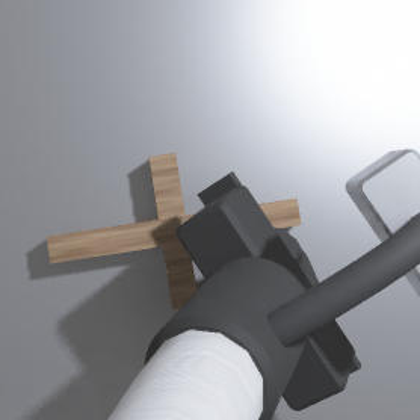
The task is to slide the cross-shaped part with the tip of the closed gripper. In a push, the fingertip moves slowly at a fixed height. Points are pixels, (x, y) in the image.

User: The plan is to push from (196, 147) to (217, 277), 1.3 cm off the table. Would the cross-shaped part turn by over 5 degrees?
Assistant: Yes.

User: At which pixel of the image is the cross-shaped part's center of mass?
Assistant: (173, 230)
